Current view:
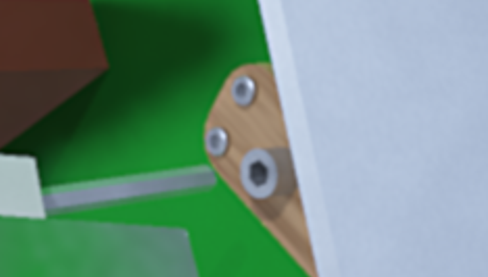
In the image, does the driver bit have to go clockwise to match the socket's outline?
Yes.
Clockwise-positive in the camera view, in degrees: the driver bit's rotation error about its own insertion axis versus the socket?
-15.0°
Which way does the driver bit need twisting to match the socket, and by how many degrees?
Clockwise, 15.0°
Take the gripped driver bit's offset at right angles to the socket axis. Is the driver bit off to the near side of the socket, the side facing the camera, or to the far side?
far
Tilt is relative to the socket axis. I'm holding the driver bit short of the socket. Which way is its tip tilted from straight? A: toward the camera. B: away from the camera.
A
